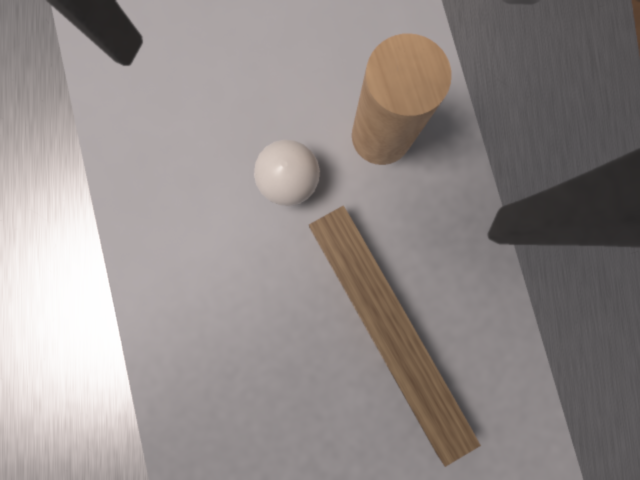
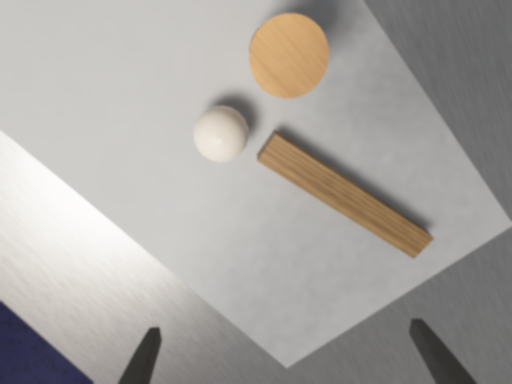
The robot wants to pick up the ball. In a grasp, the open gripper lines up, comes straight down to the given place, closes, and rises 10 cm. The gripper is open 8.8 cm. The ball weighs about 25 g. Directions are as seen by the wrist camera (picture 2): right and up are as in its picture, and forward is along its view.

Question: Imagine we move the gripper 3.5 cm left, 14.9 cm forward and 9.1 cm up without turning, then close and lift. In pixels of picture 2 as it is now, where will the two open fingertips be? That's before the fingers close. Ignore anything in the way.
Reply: [167, 138] and [281, 135]

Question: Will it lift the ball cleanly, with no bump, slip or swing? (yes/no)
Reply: yes

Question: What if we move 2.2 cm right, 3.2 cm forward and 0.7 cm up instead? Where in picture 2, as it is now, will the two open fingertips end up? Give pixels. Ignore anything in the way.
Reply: [229, 289] and [427, 283]

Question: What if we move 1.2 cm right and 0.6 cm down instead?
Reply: [193, 349] and [442, 341]

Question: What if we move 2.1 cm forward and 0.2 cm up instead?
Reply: [174, 307] and [387, 300]

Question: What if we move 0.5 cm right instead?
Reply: [173, 334] and [423, 326]

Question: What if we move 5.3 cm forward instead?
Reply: [189, 291] and [364, 286]

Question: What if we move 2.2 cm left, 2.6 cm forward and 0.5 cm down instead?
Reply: [124, 321] and [331, 314]
